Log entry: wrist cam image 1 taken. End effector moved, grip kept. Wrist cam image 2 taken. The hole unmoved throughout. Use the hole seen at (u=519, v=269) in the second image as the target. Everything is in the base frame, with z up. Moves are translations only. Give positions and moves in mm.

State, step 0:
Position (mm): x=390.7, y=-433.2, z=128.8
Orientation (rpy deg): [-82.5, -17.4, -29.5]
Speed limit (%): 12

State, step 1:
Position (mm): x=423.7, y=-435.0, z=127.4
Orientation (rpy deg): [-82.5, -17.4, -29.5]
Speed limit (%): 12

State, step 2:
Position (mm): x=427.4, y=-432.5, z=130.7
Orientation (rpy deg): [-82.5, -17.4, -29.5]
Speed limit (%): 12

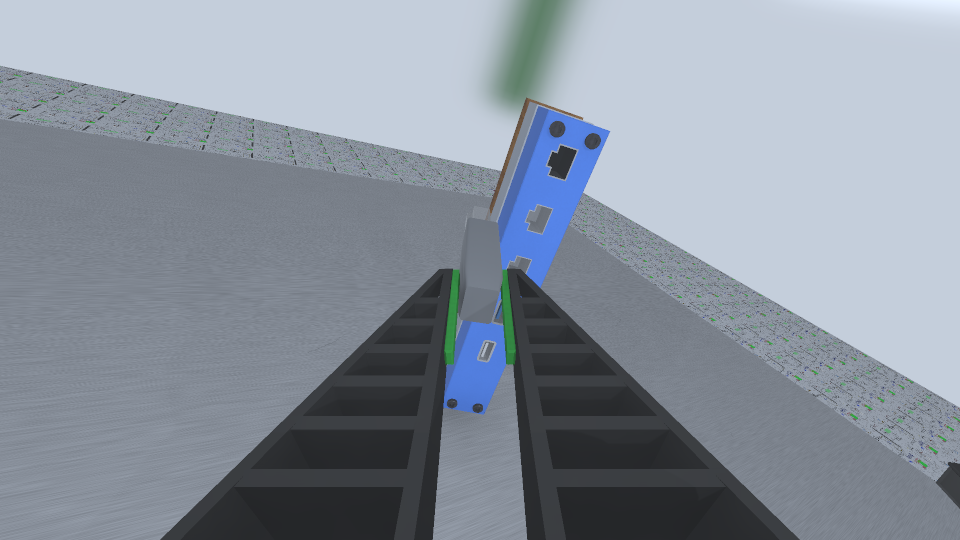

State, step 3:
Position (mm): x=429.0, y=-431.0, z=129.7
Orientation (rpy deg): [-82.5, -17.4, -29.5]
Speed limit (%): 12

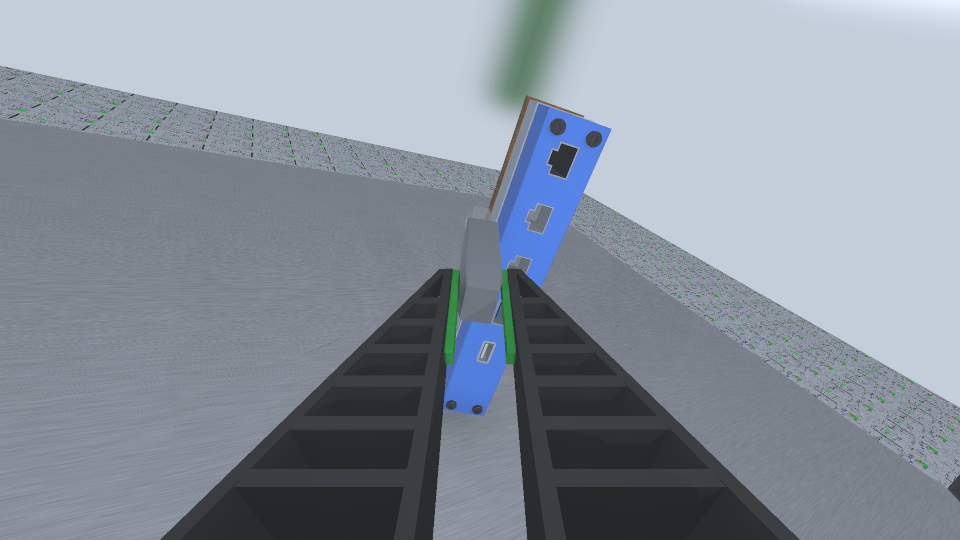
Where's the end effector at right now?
x=429.0, y=-431.0, z=129.7

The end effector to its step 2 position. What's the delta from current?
x=-1.6, y=-1.5, z=1.0
